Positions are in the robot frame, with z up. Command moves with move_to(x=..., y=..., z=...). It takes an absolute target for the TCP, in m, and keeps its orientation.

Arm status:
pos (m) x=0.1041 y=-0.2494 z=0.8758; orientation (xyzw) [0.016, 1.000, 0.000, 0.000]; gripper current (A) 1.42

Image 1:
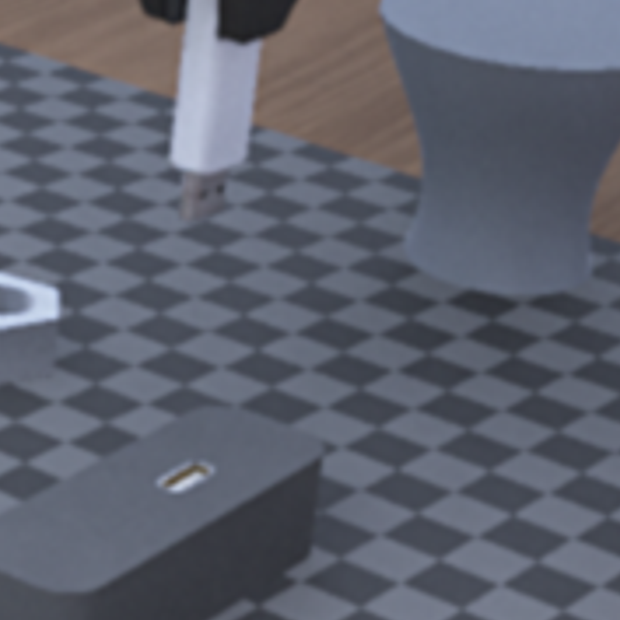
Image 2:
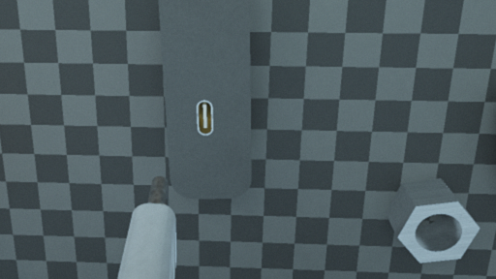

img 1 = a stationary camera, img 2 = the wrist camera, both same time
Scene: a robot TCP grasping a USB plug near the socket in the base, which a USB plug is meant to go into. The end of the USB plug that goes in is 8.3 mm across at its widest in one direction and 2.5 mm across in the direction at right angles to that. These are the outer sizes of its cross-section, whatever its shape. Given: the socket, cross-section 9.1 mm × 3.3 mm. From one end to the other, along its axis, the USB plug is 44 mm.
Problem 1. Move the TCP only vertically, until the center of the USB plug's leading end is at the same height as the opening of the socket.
move_to(x=0.1041, y=-0.2494, z=0.8323)

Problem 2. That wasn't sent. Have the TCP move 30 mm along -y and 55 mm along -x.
move_to(x=0.0491, y=-0.2794, z=0.8758)
